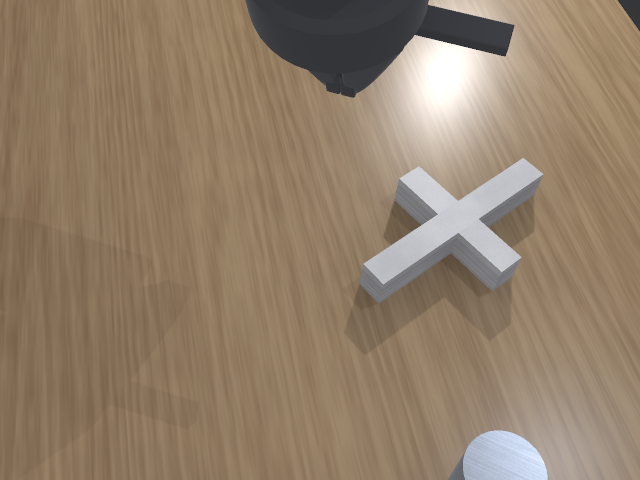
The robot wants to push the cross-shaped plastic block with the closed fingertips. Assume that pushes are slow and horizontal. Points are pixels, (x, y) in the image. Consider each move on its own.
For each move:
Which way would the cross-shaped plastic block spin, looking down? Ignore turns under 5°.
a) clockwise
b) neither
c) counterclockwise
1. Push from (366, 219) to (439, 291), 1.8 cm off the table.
c
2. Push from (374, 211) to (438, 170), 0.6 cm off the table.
a
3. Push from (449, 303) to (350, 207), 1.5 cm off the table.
a
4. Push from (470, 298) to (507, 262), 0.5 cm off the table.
c
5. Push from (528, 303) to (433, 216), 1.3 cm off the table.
a
